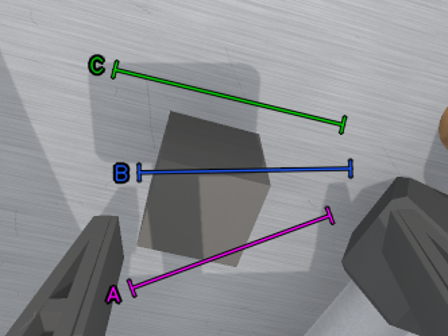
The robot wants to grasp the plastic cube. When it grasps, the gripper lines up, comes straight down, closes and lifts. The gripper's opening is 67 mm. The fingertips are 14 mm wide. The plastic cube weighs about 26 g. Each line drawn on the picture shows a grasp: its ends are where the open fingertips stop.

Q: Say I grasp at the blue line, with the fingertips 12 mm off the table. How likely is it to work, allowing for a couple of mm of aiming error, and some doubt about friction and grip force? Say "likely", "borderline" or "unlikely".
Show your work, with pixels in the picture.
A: Open fingertips: (139, 172) and (350, 168)
Way in: clear.
The fingers overlap it by 18 mm from their tips.
Width at the pads: 33 mm
Once gripped, the pads press on it about 10° from head-on.
Weight: about 26 g
Center of mass: (202, 186), 4 mm horizontally from the middle of where it's gripped
The pads can hold that.
Answer: likely
